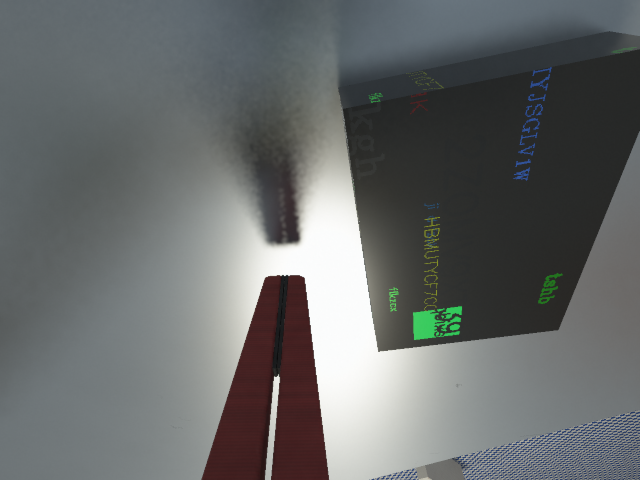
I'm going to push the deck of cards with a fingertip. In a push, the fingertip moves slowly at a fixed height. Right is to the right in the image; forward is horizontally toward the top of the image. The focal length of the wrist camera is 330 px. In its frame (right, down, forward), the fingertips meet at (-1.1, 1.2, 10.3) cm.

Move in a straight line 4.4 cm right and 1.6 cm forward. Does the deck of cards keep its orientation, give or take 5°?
Yes
